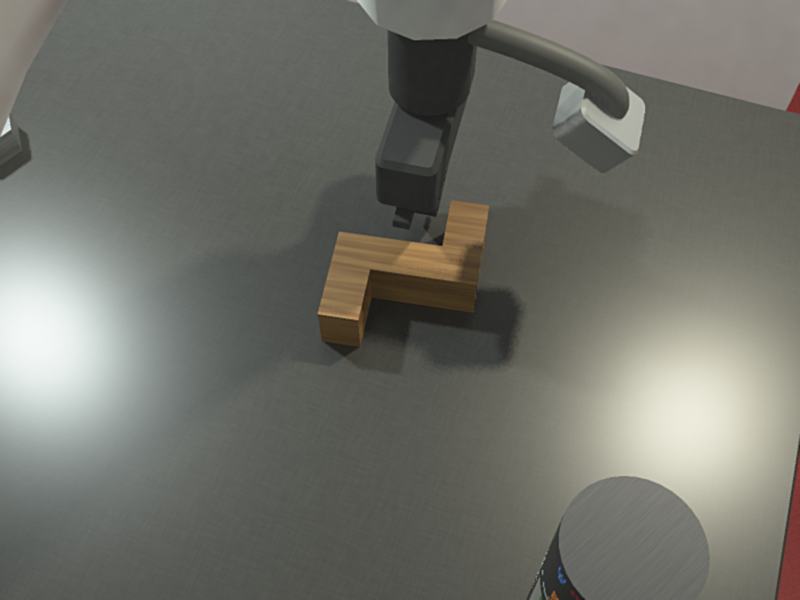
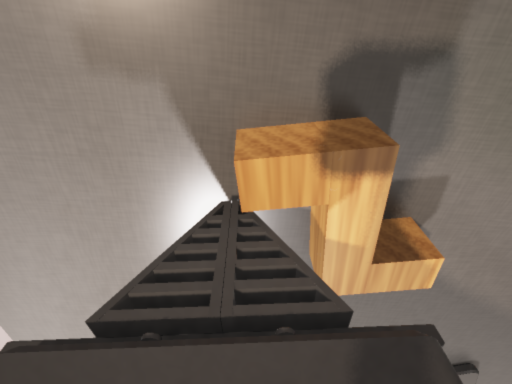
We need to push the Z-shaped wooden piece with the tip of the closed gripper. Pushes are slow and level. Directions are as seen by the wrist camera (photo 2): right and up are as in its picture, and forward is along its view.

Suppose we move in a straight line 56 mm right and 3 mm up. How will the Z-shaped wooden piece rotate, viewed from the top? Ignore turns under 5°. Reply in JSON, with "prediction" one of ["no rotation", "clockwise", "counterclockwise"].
{"prediction": "no rotation"}

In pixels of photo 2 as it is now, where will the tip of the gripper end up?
[346, 208]

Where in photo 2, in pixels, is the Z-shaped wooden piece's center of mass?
[341, 215]

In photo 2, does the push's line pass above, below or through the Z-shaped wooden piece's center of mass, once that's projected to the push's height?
Through it

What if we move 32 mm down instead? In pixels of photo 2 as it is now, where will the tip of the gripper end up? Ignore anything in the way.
[233, 279]

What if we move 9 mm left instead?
[215, 213]

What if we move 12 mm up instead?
[233, 190]

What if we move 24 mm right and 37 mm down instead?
[281, 289]
